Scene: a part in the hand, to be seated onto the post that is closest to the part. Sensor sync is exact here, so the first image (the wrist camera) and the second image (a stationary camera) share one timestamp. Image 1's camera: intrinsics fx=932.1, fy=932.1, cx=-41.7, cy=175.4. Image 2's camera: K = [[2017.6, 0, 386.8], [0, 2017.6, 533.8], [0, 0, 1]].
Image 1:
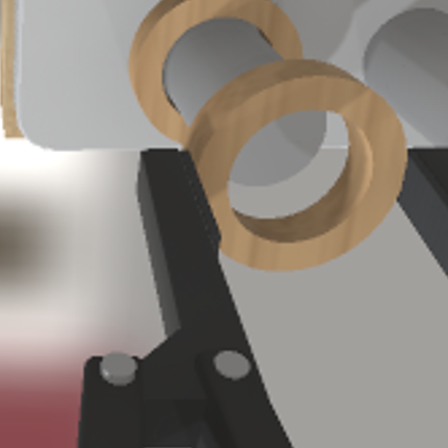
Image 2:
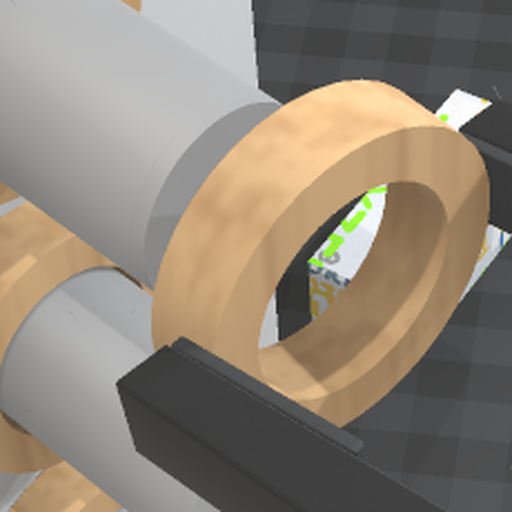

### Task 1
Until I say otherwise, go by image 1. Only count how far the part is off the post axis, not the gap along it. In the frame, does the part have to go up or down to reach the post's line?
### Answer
It has to go up in the frame.

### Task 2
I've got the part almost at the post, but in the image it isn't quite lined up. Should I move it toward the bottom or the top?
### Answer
top

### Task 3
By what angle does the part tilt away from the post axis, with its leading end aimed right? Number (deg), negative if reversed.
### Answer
-3.9

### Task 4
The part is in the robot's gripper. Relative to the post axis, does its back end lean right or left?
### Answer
Right
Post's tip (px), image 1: [264, 131]
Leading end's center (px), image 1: [280, 156]
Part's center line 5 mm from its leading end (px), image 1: [290, 167]
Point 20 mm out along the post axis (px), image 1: [297, 173]
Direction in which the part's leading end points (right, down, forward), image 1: [-0.07, -0.43, 0.90]
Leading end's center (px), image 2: [294, 244]
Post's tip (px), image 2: [228, 205]
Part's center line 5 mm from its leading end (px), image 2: [325, 269]
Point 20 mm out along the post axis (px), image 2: [358, 295]
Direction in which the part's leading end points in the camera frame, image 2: [-0.68, -0.58, 0.45]
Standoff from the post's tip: 0.0104 m
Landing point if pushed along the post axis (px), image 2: [227, 199]
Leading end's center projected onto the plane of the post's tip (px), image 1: [263, 135]

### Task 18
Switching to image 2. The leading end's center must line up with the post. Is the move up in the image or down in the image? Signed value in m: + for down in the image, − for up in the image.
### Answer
0.0005

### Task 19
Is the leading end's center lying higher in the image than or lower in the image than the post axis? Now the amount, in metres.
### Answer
Higher, 0.0005 m
